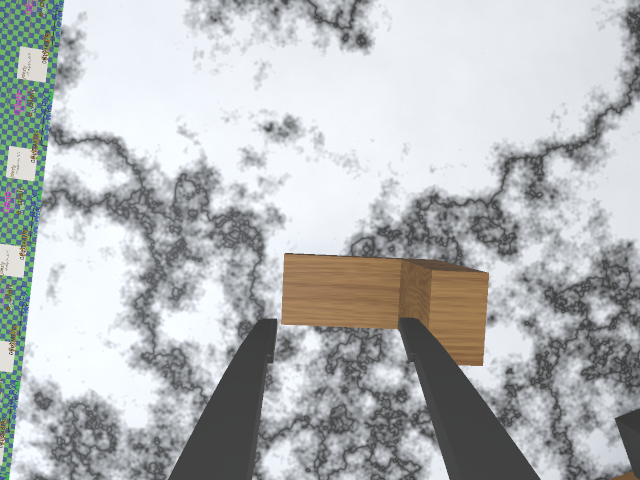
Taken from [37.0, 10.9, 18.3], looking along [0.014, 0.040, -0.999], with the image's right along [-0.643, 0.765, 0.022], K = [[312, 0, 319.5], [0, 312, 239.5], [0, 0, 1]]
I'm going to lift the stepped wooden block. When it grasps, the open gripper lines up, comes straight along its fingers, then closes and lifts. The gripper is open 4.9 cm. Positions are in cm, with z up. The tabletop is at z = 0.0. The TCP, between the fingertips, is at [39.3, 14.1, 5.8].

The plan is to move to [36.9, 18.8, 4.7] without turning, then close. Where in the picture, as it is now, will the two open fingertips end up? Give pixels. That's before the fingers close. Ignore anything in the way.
[395, 339] and [504, 338]

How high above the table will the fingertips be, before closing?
4.7 cm

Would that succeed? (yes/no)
yes
